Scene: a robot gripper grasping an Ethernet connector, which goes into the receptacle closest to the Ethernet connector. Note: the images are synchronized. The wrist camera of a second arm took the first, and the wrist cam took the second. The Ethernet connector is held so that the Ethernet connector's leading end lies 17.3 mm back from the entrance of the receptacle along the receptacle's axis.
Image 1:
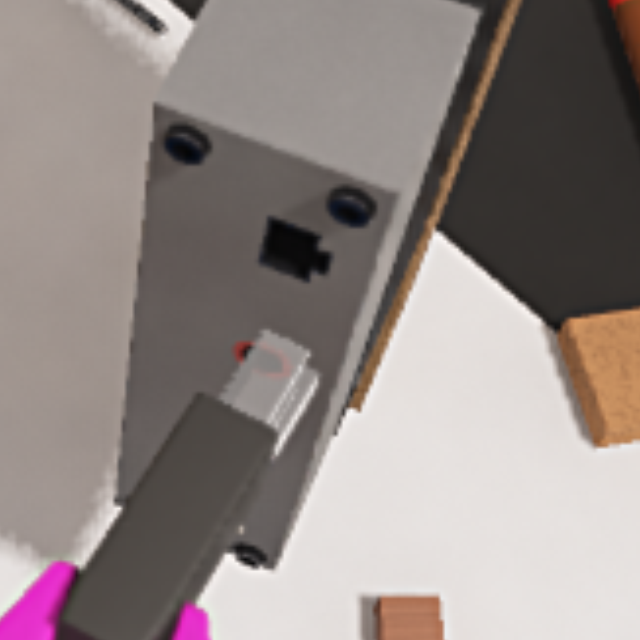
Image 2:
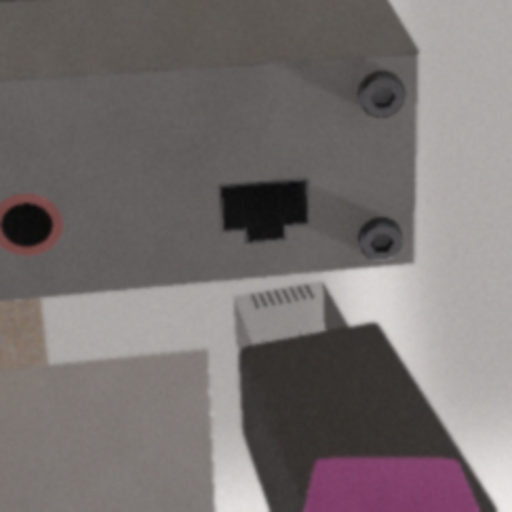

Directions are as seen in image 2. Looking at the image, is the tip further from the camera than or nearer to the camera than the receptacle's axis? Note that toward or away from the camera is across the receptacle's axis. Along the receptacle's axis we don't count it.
further
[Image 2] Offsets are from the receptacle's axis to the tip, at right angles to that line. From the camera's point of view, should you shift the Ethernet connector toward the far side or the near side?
The near side
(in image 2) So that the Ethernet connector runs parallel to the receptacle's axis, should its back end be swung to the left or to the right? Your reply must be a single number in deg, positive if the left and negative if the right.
+9
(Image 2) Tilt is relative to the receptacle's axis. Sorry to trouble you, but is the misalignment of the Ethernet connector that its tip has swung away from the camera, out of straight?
Yes
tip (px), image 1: x=279, y=363
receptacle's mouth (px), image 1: x=289, y=249
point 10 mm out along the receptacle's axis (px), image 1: x=262, y=306
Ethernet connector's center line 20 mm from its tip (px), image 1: x=212, y=472
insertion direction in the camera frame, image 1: [0.42, -0.80, 0.43]
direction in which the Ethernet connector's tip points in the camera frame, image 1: [0.50, -0.68, 0.54]
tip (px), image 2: x=279, y=310
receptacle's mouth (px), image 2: x=264, y=205
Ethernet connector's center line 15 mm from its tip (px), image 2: x=310, y=377
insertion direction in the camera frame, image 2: [-0.14, -0.33, 0.93]
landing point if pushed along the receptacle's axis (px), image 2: x=267, y=237
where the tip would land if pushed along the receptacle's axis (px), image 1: x=325, y=262
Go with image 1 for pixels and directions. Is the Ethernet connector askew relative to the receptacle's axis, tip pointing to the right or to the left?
right
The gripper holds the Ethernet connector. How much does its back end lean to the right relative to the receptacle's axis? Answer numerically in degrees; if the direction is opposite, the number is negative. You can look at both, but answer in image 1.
-6
